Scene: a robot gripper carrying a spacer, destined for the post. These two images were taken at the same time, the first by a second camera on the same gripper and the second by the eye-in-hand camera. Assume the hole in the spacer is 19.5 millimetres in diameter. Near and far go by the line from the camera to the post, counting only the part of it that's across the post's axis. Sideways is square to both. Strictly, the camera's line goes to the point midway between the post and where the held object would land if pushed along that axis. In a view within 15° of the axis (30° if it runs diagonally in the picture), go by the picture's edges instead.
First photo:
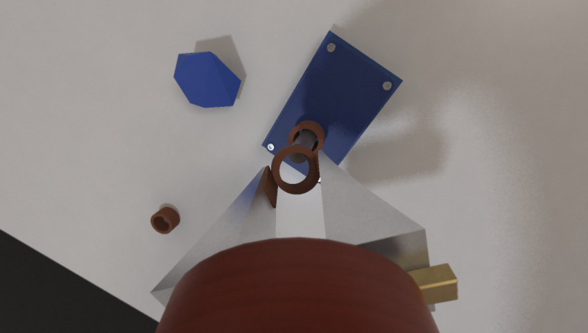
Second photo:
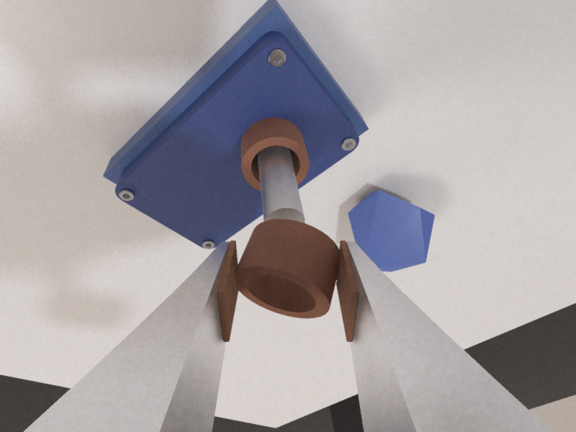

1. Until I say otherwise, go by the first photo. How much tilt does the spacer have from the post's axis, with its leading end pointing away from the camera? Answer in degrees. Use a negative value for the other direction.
23

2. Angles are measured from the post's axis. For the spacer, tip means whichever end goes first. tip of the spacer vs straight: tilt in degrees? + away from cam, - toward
+23°

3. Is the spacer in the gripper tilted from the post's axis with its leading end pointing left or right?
Left

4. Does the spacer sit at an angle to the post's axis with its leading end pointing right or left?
Left

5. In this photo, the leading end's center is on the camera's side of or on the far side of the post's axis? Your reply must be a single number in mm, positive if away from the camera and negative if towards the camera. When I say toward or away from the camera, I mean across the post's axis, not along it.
4.0
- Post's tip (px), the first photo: (298, 153)
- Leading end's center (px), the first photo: (293, 167)
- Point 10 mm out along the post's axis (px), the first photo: (295, 158)
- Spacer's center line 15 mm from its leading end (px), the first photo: (297, 170)
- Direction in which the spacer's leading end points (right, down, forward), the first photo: [-0.15, -0.08, 0.99]
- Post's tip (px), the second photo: (284, 223)
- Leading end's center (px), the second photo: (295, 248)
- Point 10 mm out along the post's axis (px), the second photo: (288, 245)
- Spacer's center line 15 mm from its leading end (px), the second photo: (280, 293)
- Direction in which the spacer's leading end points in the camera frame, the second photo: [0.29, -0.75, 0.59]
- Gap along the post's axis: 14.6 mm
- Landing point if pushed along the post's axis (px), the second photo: (289, 213)
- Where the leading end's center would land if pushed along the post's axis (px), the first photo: (297, 160)

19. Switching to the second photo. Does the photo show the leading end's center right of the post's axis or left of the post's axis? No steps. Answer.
Right

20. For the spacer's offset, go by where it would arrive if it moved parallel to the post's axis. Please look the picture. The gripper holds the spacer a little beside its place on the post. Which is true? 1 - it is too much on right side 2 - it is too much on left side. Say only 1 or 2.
1
